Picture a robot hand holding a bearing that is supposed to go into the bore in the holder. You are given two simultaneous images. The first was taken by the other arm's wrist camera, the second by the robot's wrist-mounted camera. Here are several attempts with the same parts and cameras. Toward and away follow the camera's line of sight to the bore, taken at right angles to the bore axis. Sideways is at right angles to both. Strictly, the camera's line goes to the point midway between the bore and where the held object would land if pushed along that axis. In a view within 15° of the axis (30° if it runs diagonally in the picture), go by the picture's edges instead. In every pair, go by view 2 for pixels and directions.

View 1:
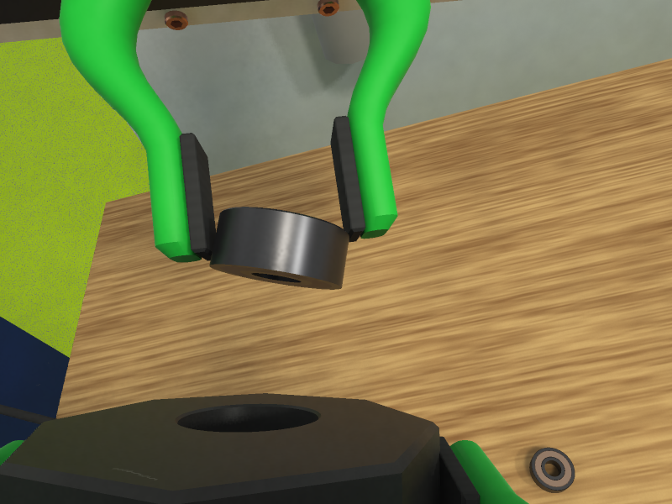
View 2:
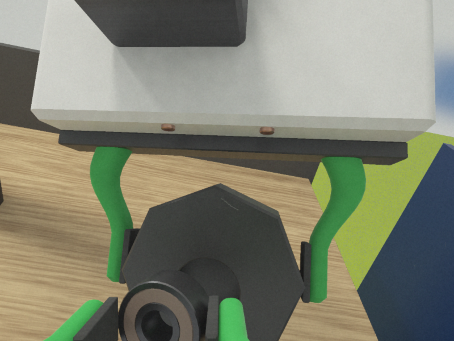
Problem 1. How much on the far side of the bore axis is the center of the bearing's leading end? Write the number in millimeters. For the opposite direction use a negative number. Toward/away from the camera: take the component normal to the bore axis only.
-1
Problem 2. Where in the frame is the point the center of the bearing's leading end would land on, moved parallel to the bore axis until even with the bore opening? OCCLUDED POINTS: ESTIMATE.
(193, 280)
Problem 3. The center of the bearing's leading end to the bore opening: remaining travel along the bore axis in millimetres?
23 mm

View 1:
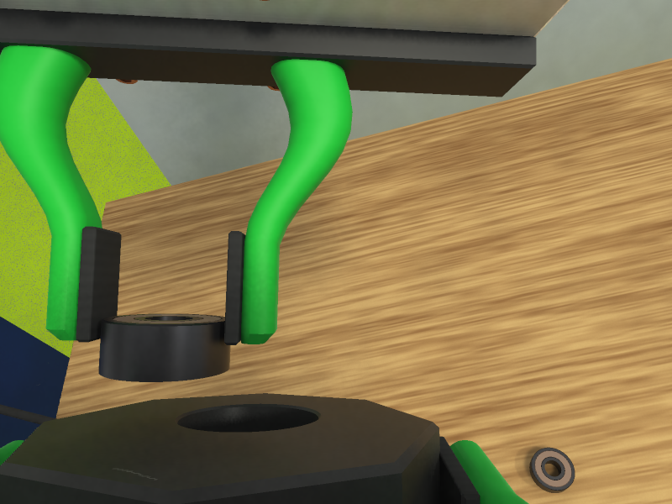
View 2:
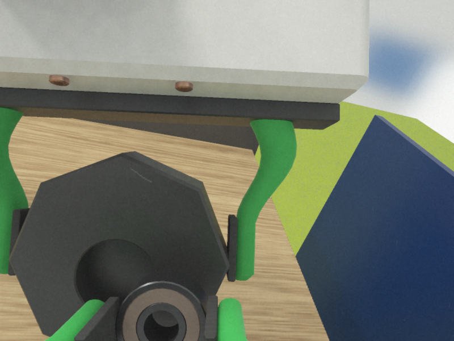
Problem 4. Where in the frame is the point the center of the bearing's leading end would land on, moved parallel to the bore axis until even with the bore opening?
(171, 297)
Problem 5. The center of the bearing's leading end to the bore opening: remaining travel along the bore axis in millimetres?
7 mm

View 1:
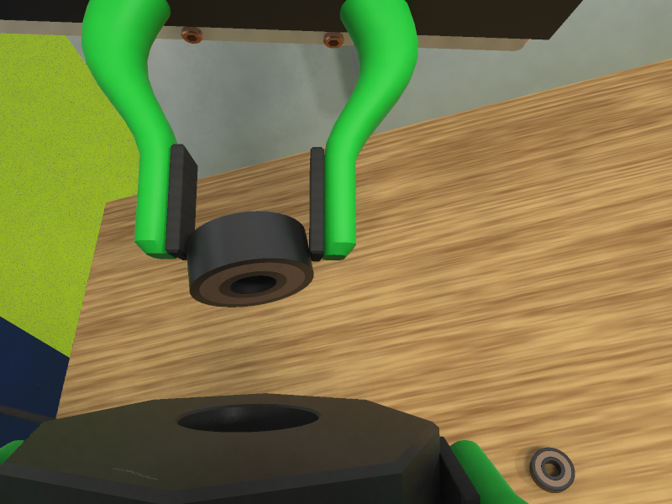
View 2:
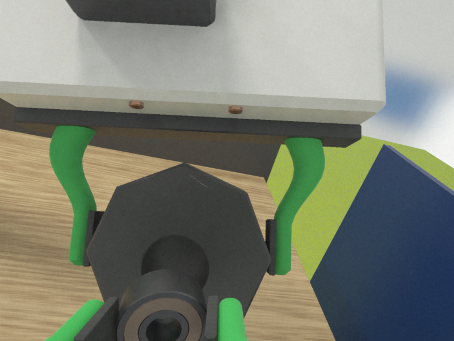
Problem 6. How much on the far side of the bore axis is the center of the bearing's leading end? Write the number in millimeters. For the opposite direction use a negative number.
2
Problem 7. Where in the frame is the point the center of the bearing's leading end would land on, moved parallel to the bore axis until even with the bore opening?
(175, 277)
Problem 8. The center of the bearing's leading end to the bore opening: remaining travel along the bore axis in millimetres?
22 mm

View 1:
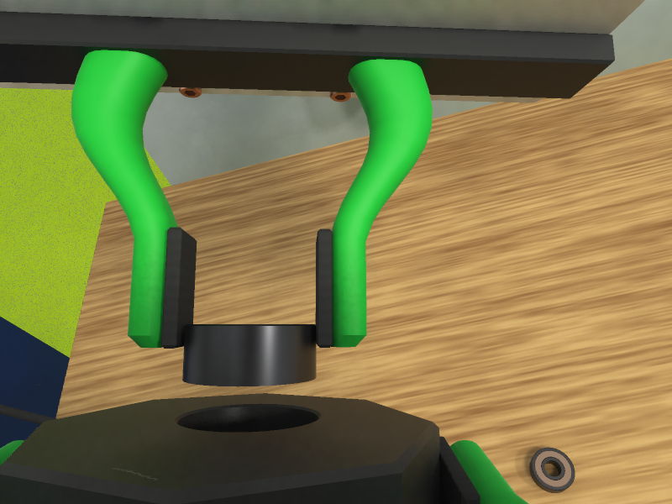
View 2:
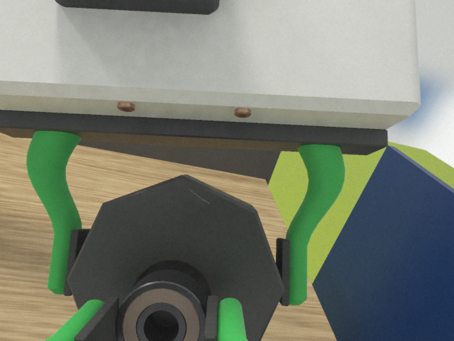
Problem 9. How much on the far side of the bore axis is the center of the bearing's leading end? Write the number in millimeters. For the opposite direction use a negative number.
0
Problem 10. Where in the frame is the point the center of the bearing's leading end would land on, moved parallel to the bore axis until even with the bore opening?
(171, 301)
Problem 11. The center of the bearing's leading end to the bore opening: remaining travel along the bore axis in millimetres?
6 mm

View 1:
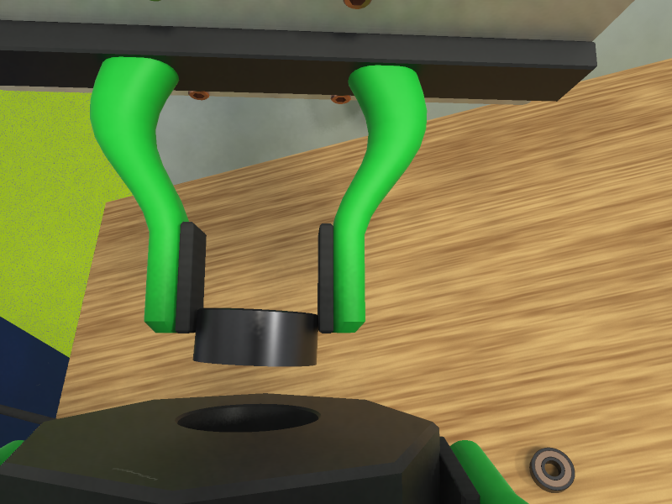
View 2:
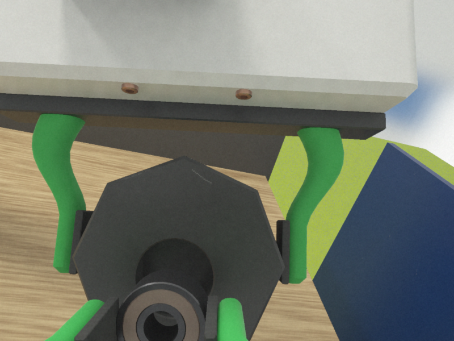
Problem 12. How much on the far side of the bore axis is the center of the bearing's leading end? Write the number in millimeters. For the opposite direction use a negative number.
5
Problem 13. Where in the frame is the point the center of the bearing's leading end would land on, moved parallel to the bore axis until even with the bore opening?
(173, 297)
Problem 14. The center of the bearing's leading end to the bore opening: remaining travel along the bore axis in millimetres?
9 mm

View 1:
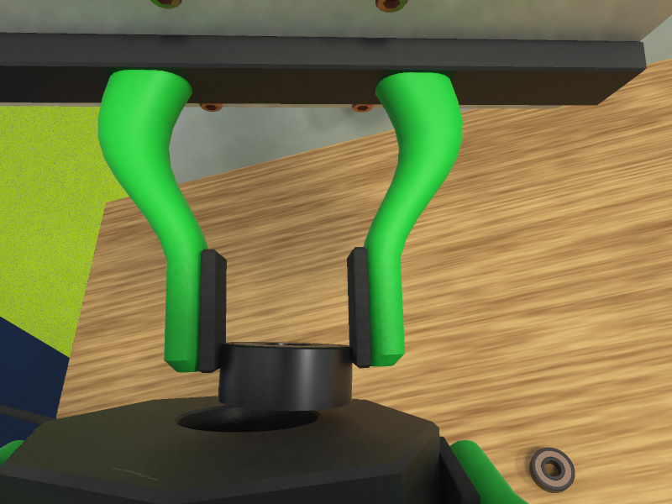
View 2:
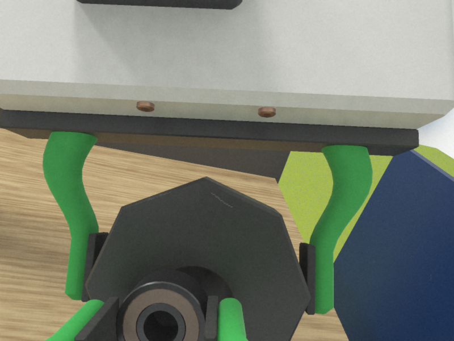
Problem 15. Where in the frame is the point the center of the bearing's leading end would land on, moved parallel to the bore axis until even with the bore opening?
(170, 306)
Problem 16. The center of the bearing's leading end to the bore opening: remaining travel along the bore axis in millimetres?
3 mm
